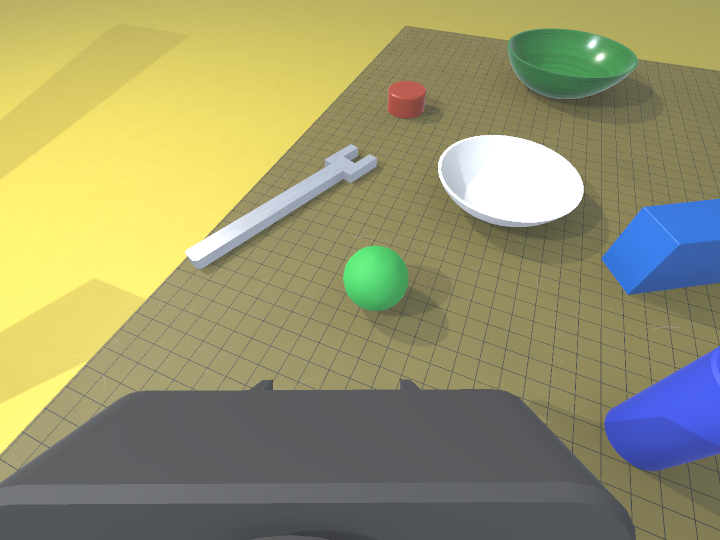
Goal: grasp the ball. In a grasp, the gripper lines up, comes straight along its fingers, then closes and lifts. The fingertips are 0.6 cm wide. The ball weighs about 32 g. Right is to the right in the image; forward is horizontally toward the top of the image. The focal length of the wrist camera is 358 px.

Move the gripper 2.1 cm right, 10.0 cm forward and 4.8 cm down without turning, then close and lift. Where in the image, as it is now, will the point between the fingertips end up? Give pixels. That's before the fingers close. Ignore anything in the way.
(375, 271)

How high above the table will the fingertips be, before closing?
3.1 cm

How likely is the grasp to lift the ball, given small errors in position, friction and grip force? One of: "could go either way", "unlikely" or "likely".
likely
